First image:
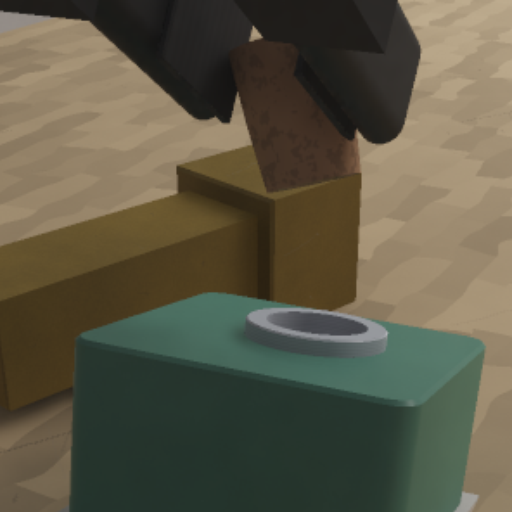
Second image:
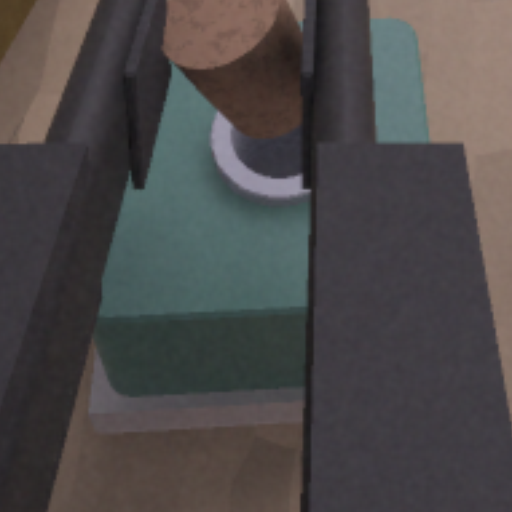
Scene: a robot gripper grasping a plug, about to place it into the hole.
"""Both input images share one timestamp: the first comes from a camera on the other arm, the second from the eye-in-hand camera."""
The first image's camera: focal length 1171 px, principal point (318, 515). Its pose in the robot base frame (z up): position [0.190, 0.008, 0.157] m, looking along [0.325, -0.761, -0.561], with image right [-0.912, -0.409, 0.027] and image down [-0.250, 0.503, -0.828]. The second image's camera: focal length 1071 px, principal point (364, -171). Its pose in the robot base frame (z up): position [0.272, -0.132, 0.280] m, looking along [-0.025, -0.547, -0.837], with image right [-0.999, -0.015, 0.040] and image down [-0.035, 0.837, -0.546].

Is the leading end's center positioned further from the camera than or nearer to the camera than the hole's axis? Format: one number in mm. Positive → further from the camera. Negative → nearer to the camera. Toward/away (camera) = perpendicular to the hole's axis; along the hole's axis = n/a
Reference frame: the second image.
-10
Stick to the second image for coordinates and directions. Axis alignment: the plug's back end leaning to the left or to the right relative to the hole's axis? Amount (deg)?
19° left
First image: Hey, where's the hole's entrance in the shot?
(317, 323)
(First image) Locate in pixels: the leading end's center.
(313, 182)
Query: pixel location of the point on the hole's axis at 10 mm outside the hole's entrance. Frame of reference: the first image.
(322, 276)
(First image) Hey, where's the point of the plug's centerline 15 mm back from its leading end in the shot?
(298, 104)
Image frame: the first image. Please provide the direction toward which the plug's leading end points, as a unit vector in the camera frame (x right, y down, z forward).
[0.20, 0.95, 0.24]
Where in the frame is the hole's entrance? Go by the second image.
(282, 131)
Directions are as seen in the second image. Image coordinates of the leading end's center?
(274, 93)
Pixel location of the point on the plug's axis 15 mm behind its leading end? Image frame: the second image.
(244, 49)
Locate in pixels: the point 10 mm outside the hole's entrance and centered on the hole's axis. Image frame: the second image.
(280, 106)
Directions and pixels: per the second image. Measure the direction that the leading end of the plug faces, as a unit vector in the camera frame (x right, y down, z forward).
[0.31, 0.69, 0.65]
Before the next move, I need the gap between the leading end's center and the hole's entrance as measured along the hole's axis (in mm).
30
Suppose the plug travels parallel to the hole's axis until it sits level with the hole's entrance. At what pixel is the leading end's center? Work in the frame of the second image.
(278, 172)
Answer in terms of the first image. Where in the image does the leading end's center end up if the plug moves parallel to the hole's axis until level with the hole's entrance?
(298, 329)
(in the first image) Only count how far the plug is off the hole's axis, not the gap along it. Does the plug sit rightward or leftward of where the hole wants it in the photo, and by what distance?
Leftward, 4 mm
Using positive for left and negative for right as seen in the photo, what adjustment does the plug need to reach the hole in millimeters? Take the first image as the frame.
-4 mm
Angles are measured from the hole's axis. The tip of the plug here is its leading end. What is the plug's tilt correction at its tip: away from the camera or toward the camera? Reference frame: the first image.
The tip needs 7° away from the camera.
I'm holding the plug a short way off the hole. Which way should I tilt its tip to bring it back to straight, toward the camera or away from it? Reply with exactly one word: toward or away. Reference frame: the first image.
away
